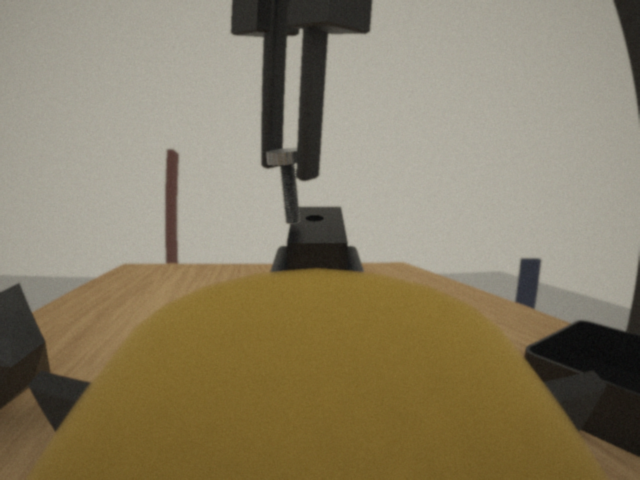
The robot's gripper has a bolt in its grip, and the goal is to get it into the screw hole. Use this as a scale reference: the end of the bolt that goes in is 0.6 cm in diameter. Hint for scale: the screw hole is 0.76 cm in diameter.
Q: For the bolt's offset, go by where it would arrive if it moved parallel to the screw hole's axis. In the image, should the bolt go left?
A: No

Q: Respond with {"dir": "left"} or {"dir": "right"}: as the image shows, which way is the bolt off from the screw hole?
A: {"dir": "left"}

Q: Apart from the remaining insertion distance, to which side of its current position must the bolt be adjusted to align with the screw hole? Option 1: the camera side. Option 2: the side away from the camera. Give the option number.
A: 2

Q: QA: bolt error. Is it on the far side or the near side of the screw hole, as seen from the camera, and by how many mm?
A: Near side, 8 mm

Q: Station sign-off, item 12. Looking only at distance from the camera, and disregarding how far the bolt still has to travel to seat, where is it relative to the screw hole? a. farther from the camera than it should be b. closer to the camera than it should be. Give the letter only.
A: b

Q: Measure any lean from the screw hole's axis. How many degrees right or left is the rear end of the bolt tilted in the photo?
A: 4° left.

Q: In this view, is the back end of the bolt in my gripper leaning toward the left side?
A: Yes

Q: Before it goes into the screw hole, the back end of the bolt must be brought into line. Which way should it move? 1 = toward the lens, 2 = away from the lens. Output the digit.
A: 1
